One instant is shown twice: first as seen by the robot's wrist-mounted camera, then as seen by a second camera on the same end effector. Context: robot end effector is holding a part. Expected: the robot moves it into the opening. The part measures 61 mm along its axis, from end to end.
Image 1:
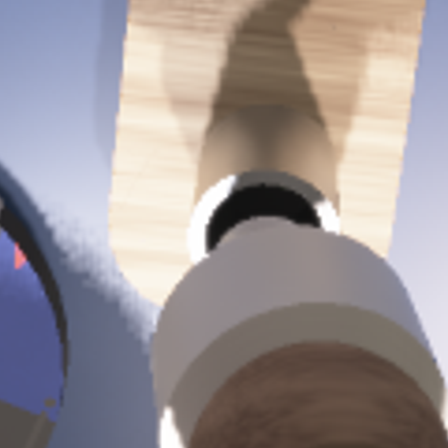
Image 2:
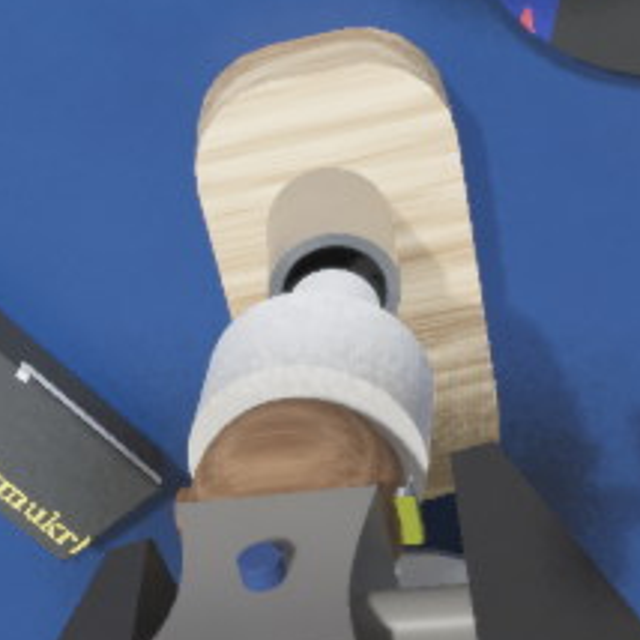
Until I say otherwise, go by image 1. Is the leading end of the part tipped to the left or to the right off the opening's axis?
Left
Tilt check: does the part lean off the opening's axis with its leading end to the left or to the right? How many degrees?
8° left
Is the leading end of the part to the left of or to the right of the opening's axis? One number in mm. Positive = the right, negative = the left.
0.0
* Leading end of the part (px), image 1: [264, 262]
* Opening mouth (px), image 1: [264, 239]
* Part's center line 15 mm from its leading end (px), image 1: [285, 346]
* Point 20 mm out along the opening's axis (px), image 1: [260, 349]
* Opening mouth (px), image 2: [334, 293]
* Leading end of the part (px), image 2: [334, 307]
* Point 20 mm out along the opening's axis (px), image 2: [342, 391]
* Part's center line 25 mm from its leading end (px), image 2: [310, 445]
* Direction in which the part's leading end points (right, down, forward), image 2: [0.15, -0.65, 0.74]
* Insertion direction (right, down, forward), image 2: [0.01, -0.62, 0.78]
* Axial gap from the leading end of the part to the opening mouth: 3.8 mm
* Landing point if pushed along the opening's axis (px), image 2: [333, 290]
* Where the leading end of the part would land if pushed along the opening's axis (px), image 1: [264, 243]
